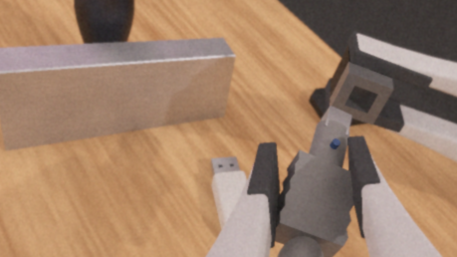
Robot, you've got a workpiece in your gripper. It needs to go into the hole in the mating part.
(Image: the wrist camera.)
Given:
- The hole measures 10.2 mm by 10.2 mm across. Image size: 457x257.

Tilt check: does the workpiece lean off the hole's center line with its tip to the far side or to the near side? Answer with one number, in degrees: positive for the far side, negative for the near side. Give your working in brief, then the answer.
If it were straight, the workpiece would be seen about 36° from end-on
It's seen about 46° from end-on
Its back end leans 46 - 36 = 10° to the far side, so its tip points to the near side
Answer: -10
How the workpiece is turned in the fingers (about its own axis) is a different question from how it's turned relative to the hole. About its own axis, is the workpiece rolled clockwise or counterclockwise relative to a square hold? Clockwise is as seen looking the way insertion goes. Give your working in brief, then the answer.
Across its tip, its midline runs from (326, 112) to (346, 121)
Square in the fingers, that would run from (325, 115) to (347, 118)
So it's rolled about 25° clockwise
Answer: clockwise
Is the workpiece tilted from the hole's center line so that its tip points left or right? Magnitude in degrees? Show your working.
Tip at (336, 116)
50 mm back along its center line: (307, 235)
If it were straight, that would be at (334, 220)
The difference has a component of 28.4 px left
At about 3.45 px/mm, that's 28.4 / 3.45 = 8.2 mm
Its back end leans asin(8.2 / 50) = 9° that way, so its tip points right
Answer: right, 9 degrees
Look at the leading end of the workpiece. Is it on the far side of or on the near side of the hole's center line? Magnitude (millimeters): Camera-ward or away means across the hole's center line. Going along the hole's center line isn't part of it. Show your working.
Tip at (336, 116), hole at (361, 99)
Gap along the axis ≈ 11.3 mm
Pushed straight in, it lands at (336, 99)
Its miss has a component of 0.2 px to the near side
Scale that way ≈ 2.09 px/mm
Offset = 0.2 / 2.09 = 0.1 mm
Answer: near side, 0.1 mm
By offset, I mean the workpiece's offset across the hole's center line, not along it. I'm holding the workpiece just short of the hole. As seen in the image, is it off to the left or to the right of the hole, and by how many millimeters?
To the left, 9.7 mm
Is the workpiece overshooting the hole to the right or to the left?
left
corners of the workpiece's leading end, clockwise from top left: (330, 105), (351, 114), (341, 127), (321, 118)
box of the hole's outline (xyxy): [344, 85, 378, 113]
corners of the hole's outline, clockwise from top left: (354, 85), (378, 94), (367, 113), (344, 105)
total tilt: 13 degrees
